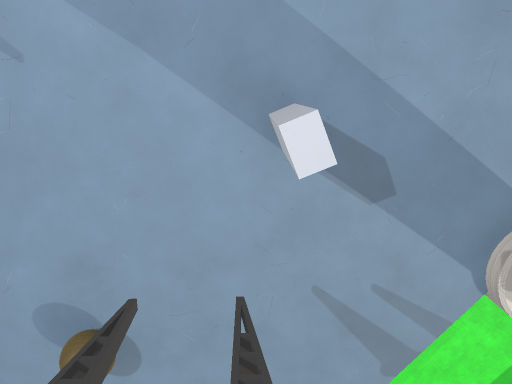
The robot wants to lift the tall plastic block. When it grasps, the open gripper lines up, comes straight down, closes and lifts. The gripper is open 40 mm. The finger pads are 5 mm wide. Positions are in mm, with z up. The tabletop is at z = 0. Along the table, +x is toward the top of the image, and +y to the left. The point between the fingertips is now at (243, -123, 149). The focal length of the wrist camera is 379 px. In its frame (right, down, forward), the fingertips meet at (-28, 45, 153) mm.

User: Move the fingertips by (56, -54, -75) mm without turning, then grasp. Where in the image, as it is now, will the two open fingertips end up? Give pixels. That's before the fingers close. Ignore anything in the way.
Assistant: (264, 141) and (335, 139)

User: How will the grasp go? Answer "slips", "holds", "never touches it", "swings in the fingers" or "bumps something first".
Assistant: holds

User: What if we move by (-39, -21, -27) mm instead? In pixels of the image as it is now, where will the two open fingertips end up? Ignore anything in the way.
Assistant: (202, 344) and (281, 342)

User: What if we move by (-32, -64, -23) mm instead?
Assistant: (288, 335) and (370, 333)
